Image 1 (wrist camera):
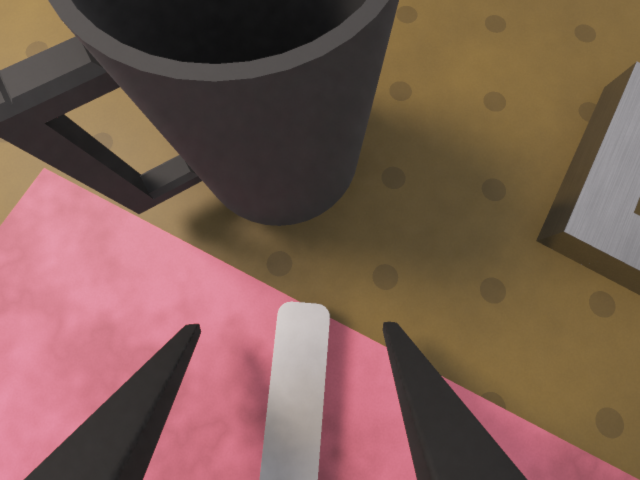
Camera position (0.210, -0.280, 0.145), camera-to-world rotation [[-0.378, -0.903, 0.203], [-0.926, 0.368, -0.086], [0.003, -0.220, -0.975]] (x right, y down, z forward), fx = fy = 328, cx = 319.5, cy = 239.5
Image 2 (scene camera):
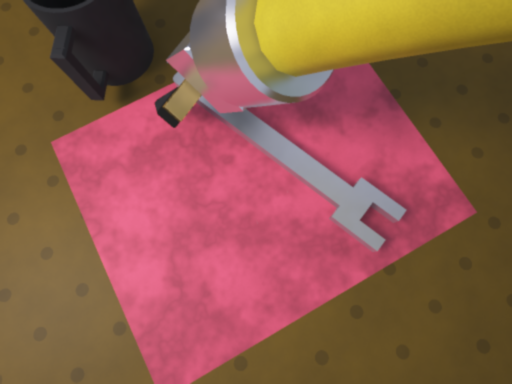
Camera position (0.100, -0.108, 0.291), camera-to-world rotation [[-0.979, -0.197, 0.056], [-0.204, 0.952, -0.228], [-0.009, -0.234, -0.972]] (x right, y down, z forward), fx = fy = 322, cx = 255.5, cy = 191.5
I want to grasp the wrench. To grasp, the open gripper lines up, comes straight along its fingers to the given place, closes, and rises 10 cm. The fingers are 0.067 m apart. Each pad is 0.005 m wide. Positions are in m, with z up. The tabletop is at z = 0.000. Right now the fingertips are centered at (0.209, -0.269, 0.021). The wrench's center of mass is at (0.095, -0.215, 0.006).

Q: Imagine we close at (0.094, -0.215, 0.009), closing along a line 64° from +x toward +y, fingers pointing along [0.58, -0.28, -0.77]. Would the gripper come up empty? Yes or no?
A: No
